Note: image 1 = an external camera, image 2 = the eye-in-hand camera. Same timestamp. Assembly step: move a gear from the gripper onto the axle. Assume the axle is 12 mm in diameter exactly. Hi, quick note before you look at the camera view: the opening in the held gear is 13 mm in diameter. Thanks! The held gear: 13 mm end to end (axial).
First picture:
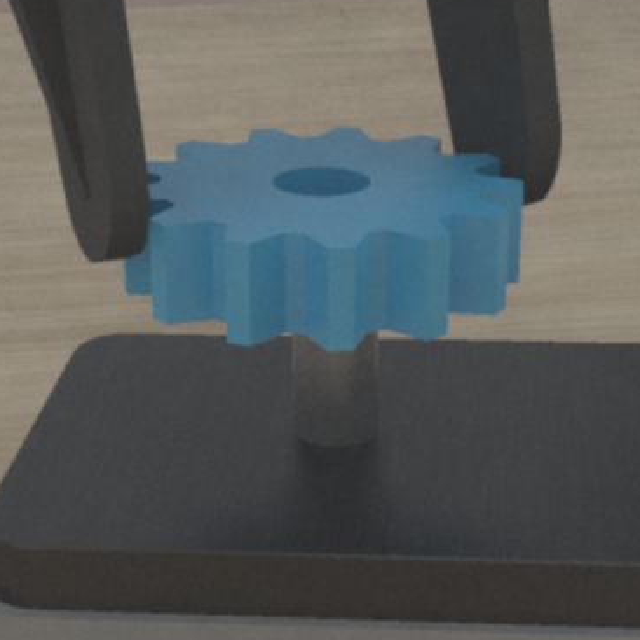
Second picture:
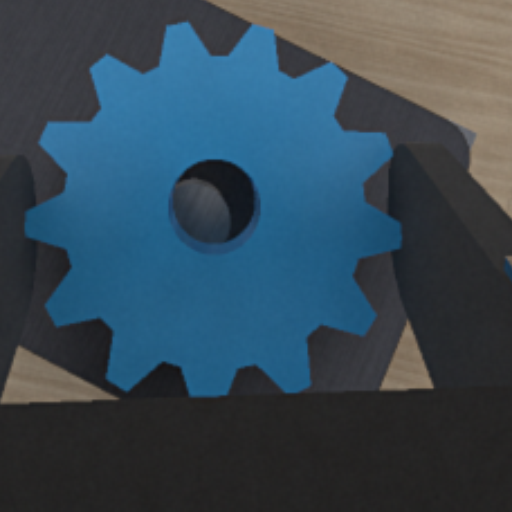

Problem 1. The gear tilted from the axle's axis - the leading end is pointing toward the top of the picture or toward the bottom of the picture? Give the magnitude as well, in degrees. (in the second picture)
0°

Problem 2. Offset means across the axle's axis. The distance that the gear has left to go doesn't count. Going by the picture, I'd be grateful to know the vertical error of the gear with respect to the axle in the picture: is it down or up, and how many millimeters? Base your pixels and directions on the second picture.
Up, 3.6 mm

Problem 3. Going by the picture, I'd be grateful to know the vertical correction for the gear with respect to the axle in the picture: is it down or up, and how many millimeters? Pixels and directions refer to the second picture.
Down, 3.6 mm

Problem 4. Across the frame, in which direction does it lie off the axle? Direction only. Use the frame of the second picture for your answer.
right

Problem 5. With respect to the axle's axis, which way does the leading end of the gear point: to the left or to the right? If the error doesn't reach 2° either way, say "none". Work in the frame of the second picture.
none

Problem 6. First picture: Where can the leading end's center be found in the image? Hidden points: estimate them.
[321, 275]

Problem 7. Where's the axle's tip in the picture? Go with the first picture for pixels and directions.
[334, 287]

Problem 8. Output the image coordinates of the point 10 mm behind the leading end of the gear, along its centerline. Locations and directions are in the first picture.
[321, 204]

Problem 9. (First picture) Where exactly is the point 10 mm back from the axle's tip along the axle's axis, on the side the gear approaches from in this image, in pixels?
[333, 217]

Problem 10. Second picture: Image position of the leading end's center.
[214, 200]

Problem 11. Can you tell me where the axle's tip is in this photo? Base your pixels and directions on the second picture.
[193, 222]

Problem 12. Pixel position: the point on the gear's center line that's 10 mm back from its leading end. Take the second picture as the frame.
[214, 205]

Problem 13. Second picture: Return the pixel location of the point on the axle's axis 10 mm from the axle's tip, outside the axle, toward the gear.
[192, 228]

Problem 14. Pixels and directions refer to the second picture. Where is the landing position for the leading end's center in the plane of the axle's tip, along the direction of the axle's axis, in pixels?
[213, 199]

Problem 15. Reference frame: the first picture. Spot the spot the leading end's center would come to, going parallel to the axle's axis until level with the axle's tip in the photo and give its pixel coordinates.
[321, 299]
